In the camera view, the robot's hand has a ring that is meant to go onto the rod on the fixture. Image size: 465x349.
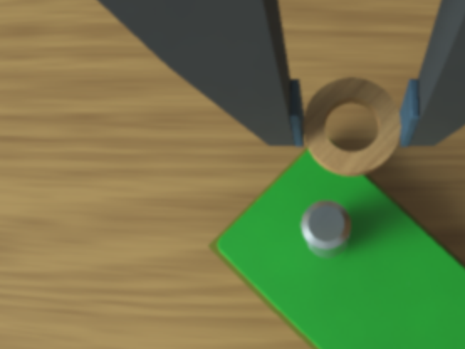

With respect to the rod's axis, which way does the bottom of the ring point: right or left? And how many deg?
0°
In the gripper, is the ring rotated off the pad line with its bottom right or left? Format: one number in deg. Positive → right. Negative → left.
0
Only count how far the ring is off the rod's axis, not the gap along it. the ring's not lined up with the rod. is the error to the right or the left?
to the right
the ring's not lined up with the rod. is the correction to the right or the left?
to the left
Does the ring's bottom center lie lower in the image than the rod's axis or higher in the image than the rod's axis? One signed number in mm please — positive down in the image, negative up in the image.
-26
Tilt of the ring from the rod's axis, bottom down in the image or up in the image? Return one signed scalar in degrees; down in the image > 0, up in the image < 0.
-4
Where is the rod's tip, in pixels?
(326, 223)
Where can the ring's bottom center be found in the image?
(351, 129)
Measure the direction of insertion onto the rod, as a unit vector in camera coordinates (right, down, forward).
[0.00, 0.28, 0.96]
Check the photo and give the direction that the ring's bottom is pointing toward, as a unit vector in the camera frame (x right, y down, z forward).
[0.01, 0.21, 0.98]
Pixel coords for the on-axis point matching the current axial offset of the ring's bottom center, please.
(325, 219)
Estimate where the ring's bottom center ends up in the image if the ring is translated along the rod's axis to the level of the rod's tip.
(350, 137)
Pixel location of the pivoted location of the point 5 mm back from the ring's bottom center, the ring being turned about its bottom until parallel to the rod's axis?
(352, 124)
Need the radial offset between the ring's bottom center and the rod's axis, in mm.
27 mm
